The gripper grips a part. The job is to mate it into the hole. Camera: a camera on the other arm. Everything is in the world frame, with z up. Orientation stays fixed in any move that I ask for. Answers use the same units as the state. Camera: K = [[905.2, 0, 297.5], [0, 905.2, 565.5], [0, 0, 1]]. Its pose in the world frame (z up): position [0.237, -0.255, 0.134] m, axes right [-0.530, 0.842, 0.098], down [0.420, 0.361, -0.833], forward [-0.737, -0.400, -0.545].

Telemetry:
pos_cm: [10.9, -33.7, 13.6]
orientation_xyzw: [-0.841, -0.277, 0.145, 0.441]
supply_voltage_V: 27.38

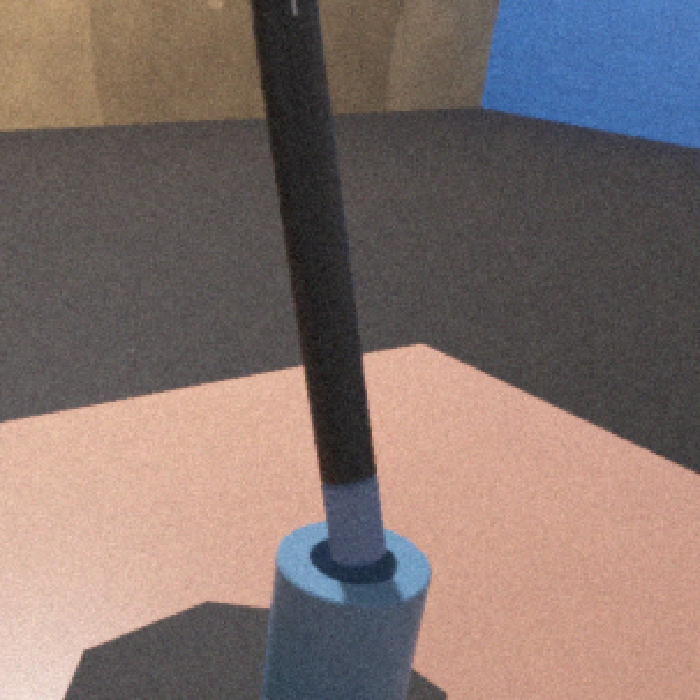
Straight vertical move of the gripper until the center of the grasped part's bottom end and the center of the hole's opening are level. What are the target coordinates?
[10.9, -33.7, 13.5]

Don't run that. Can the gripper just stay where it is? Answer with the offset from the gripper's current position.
[0.0, 0.0, 0.0]
